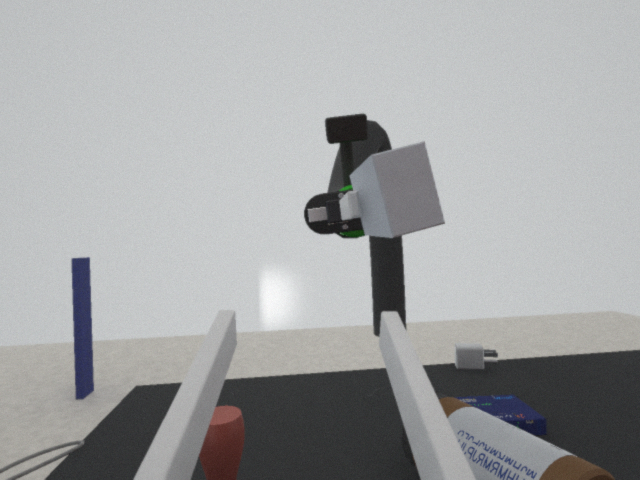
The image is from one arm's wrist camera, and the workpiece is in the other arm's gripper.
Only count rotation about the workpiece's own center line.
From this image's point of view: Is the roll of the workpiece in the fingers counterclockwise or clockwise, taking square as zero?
Counterclockwise
